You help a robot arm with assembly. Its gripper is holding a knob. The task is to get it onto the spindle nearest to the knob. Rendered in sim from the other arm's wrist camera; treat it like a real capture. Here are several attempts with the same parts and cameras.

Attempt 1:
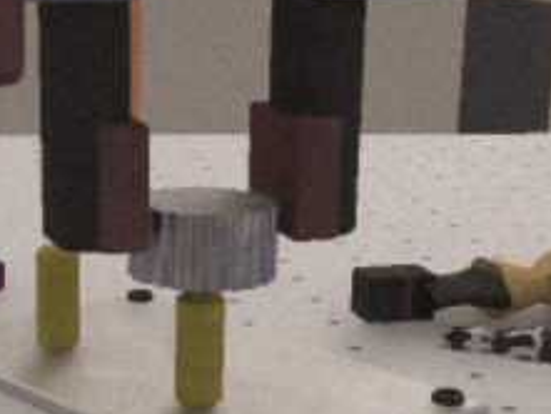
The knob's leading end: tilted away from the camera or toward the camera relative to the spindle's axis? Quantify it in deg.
toward, 0.3°
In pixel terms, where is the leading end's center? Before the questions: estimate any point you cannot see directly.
(201, 274)
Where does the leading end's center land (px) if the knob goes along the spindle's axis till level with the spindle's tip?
(201, 289)
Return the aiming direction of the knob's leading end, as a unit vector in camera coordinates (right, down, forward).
[-0.03, 0.96, 0.29]
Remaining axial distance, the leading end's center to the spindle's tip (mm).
2.9 mm

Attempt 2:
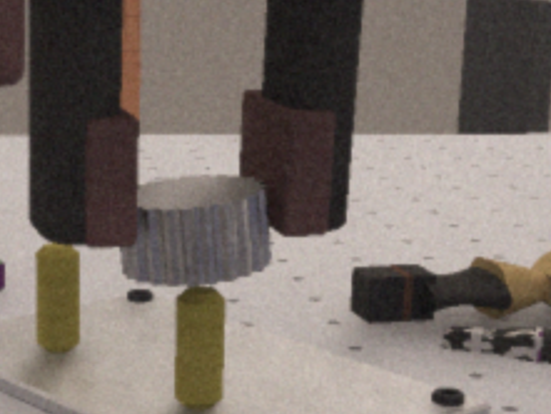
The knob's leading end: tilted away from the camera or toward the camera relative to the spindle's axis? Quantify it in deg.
away, 1.9°
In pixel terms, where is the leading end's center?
(196, 265)
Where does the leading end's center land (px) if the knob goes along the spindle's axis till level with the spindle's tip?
(196, 291)
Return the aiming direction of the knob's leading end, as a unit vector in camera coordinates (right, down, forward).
[0.08, 0.94, 0.32]
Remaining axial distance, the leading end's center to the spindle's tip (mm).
4.7 mm

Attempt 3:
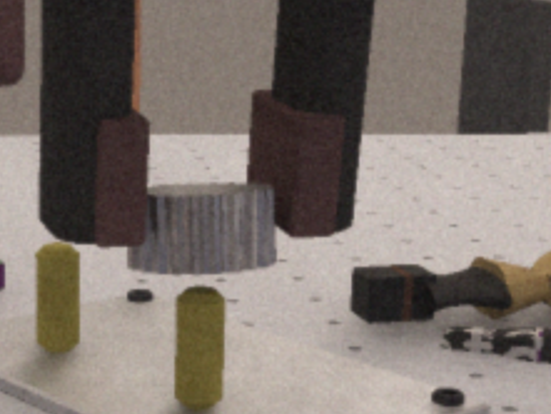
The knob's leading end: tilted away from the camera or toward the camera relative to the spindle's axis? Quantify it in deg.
toward, 5.9°
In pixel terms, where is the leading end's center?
(201, 264)
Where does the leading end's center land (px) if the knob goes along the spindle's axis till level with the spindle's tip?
(201, 289)
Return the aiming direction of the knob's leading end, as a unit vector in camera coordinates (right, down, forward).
[0.03, 0.98, 0.19]
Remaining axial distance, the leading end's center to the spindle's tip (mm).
4.6 mm

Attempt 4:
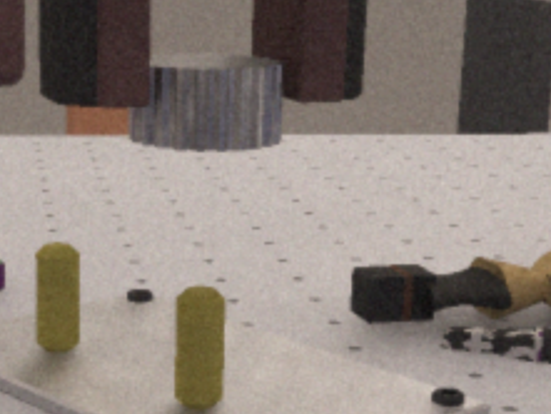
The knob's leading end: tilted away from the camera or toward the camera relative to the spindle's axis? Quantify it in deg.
0.0°
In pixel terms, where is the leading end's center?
(204, 139)
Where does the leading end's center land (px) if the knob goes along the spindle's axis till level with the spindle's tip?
(201, 289)
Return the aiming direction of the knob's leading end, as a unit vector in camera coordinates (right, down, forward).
[-0.02, 0.96, 0.30]
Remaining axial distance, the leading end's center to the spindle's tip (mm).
26.5 mm

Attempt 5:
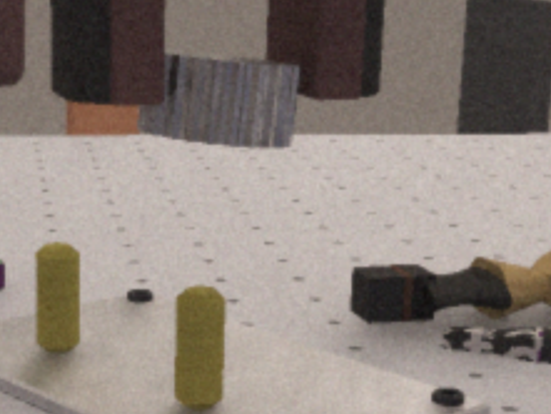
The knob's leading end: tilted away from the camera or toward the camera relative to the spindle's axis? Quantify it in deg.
toward, 3.5°
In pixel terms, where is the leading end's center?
(214, 137)
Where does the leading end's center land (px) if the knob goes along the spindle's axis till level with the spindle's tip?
(210, 296)
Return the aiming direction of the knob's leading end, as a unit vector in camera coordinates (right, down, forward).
[-0.11, 0.97, 0.24]
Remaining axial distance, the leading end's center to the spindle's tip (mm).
27.6 mm
